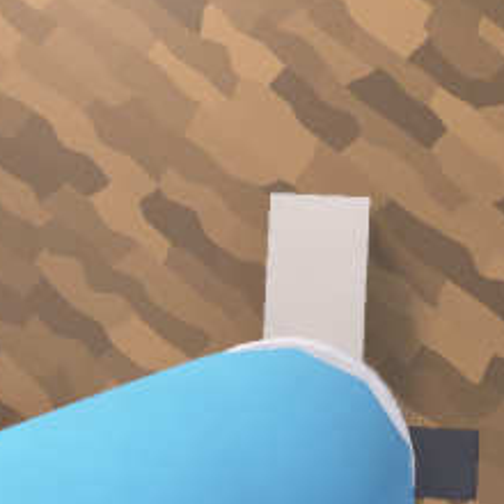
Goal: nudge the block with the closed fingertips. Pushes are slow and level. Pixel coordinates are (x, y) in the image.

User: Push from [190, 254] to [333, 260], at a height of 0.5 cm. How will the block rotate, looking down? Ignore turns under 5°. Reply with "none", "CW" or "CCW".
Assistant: CW

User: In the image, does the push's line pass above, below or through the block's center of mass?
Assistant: Above it

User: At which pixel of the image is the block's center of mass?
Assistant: [318, 281]

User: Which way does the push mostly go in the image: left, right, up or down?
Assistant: right
